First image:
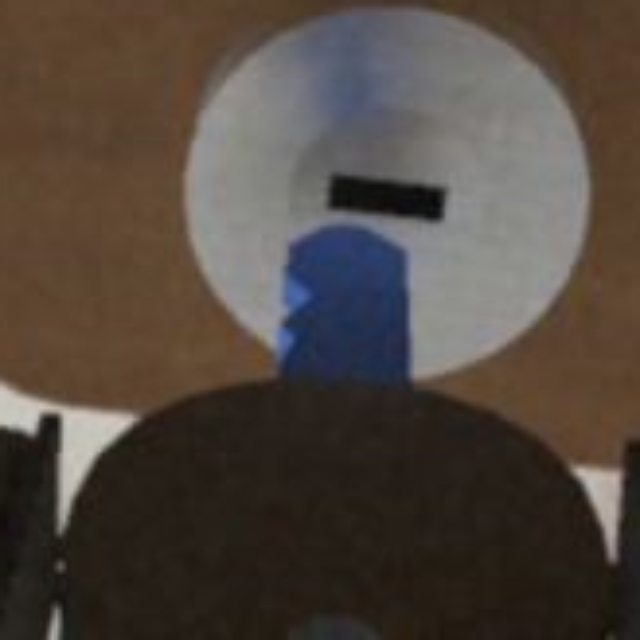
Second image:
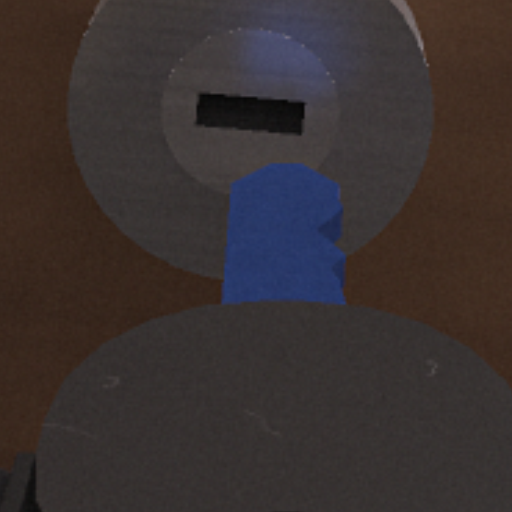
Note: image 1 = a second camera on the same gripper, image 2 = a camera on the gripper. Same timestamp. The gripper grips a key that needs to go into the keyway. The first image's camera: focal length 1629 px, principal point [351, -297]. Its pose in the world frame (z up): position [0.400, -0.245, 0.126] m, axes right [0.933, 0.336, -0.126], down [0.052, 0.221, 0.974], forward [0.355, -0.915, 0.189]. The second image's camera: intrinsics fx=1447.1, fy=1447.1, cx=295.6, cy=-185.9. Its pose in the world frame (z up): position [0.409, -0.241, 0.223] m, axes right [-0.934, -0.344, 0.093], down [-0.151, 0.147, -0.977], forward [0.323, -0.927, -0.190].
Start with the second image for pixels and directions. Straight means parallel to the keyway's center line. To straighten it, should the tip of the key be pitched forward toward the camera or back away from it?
The tip should be pitched back away from the camera.

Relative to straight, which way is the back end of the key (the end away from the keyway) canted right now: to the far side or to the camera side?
Far side

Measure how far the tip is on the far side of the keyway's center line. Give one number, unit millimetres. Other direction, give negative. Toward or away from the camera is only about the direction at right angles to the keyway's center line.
1.2

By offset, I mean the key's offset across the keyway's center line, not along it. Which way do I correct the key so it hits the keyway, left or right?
left

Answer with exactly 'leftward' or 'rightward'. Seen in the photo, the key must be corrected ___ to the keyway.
leftward
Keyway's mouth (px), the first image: [386, 198]
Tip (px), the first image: [345, 240]
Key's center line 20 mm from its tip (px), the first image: [339, 426]
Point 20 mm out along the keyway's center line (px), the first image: [393, 369]
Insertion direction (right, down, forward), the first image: [0.00, -0.19, 0.98]
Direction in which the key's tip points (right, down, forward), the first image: [0.01, -0.15, 0.99]
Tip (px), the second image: [286, 177]
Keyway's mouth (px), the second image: [250, 113]
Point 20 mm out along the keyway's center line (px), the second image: [239, 239]
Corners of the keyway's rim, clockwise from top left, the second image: [198, 92], [305, 101], [302, 135], [195, 125]
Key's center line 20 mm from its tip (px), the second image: [286, 342]
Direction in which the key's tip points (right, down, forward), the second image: [-0.01, -0.23, 0.97]
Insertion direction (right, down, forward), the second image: [0.00, -0.19, 0.98]
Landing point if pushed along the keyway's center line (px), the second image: [287, 130]
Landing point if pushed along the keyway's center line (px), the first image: [346, 178]

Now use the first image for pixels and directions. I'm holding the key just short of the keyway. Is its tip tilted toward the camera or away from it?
Away from the camera.

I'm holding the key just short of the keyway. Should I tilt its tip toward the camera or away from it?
Toward the camera.
